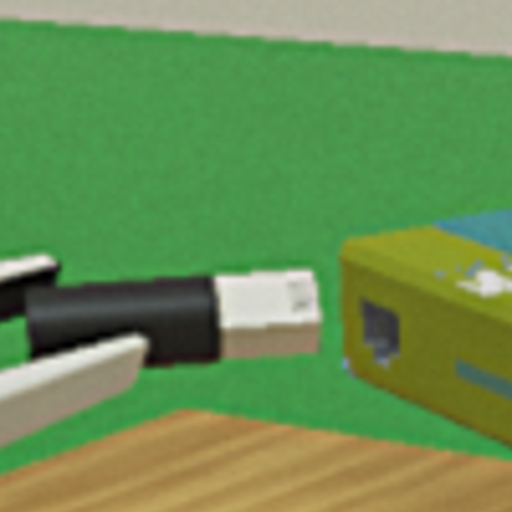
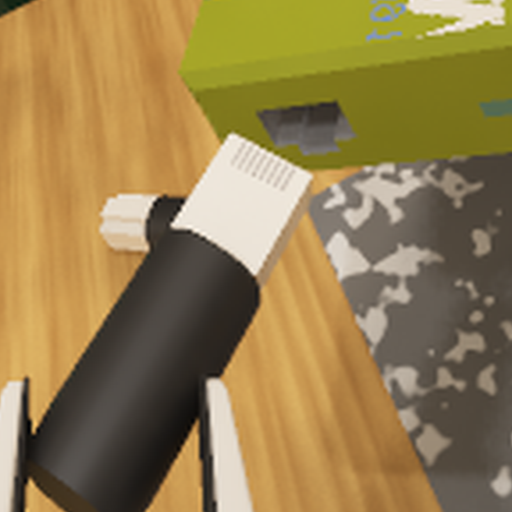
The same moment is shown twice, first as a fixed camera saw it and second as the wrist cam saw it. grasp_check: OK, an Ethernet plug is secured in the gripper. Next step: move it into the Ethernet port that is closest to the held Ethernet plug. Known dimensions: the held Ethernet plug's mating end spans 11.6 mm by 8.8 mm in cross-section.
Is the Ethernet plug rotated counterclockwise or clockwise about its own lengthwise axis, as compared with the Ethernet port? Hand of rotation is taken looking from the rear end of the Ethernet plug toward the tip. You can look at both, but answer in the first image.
clockwise

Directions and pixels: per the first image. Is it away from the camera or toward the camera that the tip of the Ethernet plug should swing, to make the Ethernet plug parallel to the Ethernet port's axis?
away

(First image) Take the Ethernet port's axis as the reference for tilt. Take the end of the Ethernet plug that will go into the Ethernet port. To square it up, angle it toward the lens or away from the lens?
Away from the lens

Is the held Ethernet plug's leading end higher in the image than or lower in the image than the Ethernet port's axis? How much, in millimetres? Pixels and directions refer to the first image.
higher, 4.1 mm

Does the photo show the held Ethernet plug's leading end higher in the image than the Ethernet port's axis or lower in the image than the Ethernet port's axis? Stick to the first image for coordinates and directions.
higher

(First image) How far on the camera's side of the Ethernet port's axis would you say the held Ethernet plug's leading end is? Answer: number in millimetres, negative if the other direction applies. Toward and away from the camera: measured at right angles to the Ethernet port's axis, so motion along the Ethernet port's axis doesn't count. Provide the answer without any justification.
-0.4

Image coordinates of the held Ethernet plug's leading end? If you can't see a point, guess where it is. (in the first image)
(315, 311)

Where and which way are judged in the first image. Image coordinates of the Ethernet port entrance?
(380, 327)

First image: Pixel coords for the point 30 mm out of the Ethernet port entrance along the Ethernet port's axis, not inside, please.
(202, 358)

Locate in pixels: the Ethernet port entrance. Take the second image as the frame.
(305, 124)

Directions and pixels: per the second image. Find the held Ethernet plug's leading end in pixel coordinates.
(271, 166)

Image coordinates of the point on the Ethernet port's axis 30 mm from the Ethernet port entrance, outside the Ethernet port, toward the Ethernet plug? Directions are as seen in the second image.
(265, 329)

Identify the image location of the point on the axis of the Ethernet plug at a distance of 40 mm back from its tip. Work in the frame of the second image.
(93, 464)

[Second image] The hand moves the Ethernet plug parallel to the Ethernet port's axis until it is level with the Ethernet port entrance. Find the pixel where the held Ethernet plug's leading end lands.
(284, 106)

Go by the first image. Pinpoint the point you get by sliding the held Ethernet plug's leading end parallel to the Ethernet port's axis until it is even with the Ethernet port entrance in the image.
(375, 301)

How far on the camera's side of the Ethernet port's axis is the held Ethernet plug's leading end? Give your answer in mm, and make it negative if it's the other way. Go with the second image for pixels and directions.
2.5

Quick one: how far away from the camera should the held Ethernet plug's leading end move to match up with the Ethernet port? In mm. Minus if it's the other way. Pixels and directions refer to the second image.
2.5

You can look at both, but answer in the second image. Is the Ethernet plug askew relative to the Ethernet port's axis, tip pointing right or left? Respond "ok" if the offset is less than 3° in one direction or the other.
right

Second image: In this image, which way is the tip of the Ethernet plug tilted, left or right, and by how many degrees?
Right, 17 degrees
